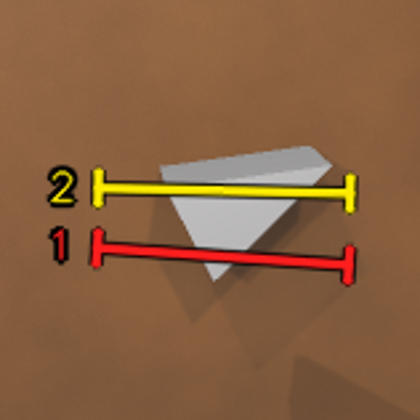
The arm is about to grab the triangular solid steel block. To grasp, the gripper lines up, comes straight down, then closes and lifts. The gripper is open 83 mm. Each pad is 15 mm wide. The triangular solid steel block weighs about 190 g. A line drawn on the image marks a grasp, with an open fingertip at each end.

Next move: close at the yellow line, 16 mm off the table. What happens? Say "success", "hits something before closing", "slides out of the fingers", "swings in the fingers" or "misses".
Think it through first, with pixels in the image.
Open fingertips: (98, 188) and (350, 193)
Way in: clear.
The fingers overlap it by 12 mm from their tips.
Width at the pads: 45 mm
Once gripped, the pads press on it about 10° from head-on.
Weight: about 190 g
Center of mass: (229, 200), 5 mm horizontally from the middle of where it's gripped
The pads can hold that.
Answer: success
